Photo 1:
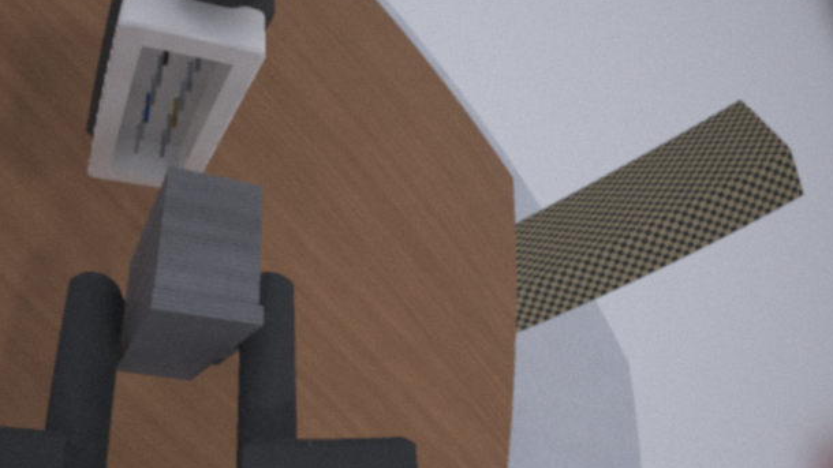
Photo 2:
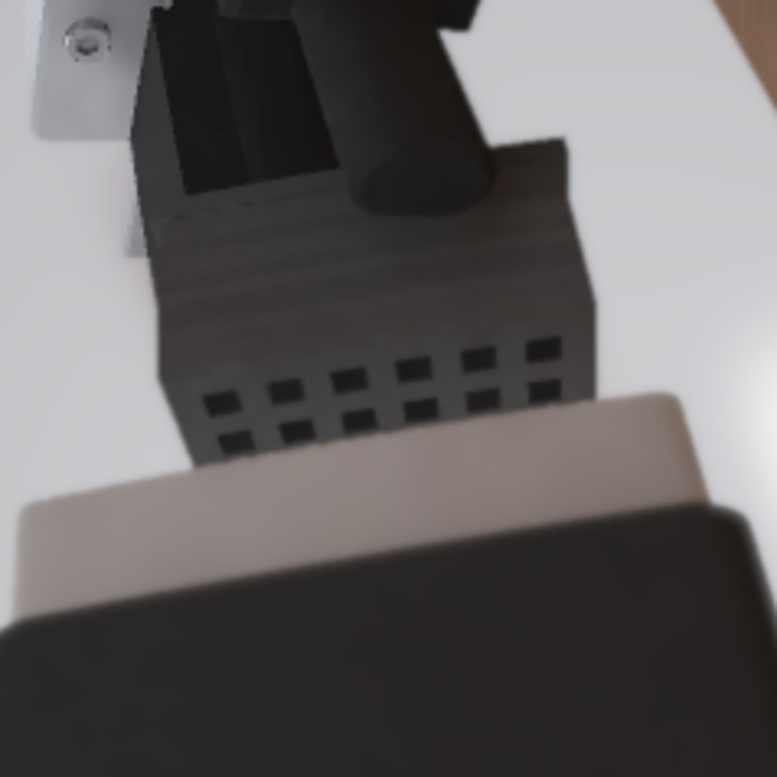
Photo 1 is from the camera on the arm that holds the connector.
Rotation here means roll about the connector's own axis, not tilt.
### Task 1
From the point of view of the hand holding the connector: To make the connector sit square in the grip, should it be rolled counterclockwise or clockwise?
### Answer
Counterclockwise

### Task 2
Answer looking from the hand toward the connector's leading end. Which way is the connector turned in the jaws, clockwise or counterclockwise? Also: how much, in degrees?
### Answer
Clockwise, 21°

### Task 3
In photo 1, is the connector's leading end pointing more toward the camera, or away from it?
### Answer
Away

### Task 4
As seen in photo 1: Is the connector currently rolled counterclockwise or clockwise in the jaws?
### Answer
Clockwise

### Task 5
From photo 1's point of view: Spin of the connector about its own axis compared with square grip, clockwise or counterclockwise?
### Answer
Clockwise
